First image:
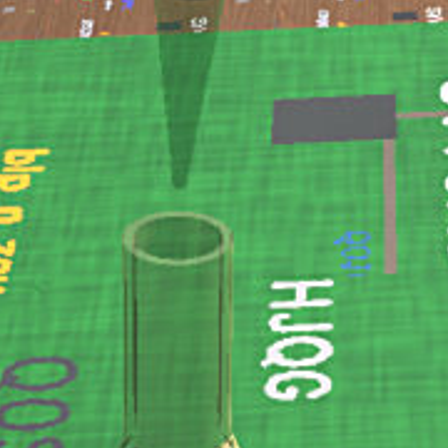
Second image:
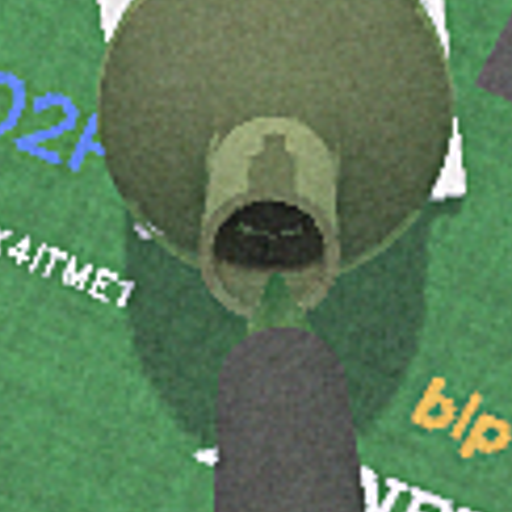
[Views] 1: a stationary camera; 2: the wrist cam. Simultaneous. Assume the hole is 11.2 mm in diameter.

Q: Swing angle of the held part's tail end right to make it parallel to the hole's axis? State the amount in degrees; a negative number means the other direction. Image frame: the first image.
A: -2
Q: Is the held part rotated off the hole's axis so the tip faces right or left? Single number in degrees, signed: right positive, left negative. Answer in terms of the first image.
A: -2
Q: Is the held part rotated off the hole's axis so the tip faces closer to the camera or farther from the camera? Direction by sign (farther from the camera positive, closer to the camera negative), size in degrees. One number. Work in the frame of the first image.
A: 1
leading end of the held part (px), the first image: (179, 185)
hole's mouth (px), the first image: (178, 237)
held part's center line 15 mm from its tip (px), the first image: (185, 76)
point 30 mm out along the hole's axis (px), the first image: (178, 19)
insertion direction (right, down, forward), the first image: [-0.08, 0.88, 0.46]
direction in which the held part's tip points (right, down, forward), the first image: [-0.12, 0.88, 0.47]
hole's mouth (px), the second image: (268, 254)
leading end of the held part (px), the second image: (275, 281)
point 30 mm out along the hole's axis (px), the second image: (263, 369)
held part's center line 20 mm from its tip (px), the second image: (279, 353)
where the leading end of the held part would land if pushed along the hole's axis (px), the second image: (276, 255)
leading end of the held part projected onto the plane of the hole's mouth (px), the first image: (179, 240)
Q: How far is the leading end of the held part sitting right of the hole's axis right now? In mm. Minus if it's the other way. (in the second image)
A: 0.7
